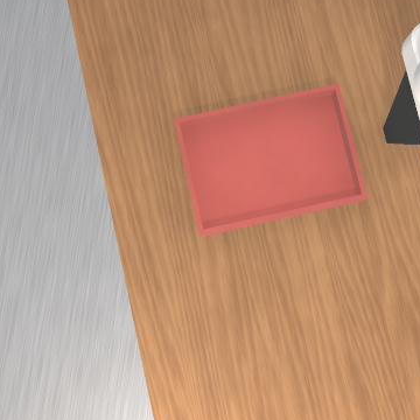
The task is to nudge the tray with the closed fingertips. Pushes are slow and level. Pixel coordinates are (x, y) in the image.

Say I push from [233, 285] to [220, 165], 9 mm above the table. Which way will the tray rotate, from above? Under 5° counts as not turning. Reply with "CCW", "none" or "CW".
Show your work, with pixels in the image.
In the image, it goes mostly up.
The center of mass is at [268, 161].
The push's line passes left of the center of mass.
Pushing up, left of the center of mass, turns it clockwise.
Answer: CW
